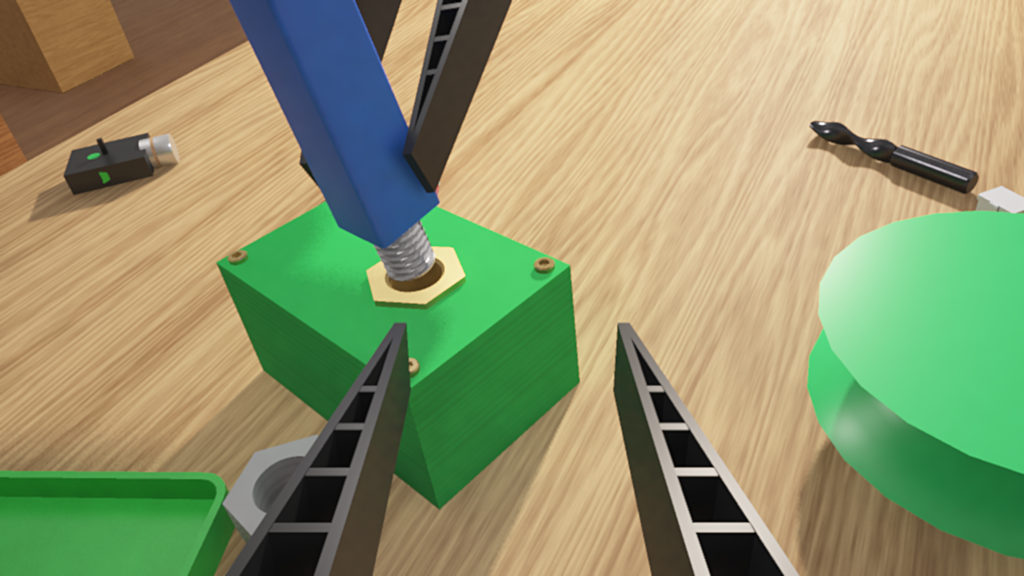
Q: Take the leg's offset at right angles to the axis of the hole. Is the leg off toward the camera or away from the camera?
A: away from the camera
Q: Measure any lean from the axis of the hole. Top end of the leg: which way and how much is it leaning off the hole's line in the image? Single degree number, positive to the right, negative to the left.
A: -8°
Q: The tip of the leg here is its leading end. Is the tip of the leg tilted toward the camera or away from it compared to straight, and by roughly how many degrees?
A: Away from the camera, 4°
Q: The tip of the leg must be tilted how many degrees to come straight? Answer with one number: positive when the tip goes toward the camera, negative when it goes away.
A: +4°
